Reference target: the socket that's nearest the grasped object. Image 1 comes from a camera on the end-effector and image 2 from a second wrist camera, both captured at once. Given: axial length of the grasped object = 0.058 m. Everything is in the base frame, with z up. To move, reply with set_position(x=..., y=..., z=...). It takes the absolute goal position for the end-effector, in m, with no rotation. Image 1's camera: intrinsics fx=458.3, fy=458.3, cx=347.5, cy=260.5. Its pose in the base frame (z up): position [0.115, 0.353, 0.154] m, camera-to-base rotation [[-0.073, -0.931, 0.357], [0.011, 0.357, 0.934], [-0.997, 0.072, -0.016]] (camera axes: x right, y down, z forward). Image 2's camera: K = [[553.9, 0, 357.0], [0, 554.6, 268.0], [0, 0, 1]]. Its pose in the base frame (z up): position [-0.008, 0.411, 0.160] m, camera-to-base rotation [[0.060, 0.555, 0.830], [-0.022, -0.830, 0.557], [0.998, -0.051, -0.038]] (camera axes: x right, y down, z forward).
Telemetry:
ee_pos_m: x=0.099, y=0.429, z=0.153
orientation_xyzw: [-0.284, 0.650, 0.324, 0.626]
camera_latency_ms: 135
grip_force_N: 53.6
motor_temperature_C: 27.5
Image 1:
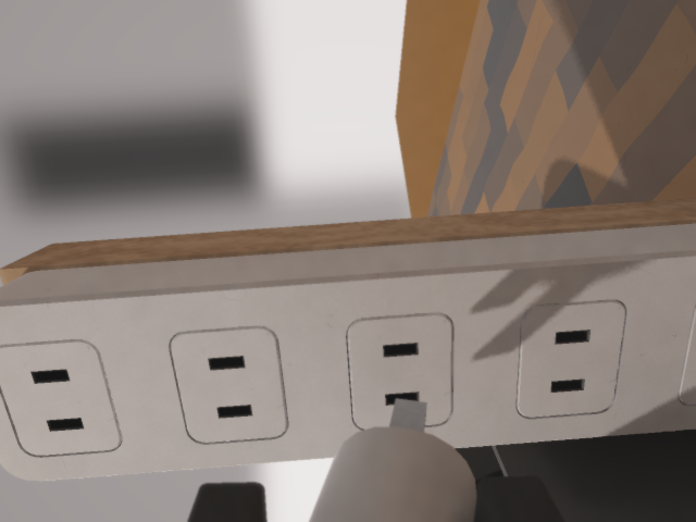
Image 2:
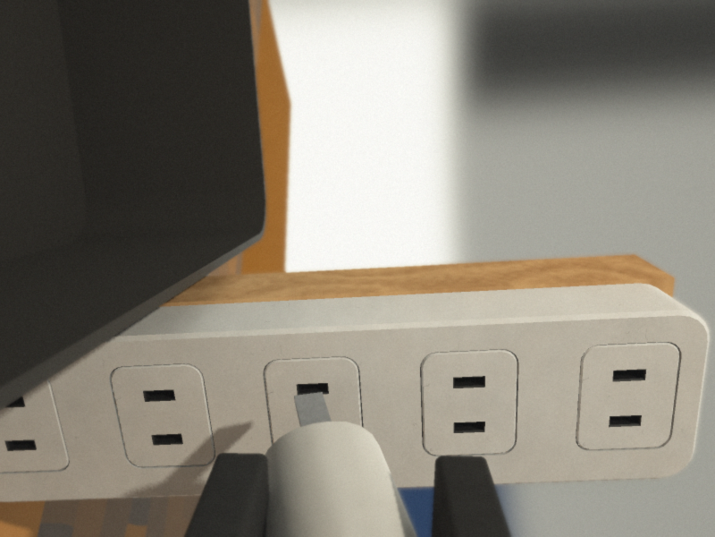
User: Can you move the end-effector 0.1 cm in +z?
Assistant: set_position(x=0.099, y=0.429, z=0.154)
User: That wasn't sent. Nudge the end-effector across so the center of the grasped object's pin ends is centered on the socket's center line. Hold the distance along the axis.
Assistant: set_position(x=0.103, y=0.426, z=0.153)
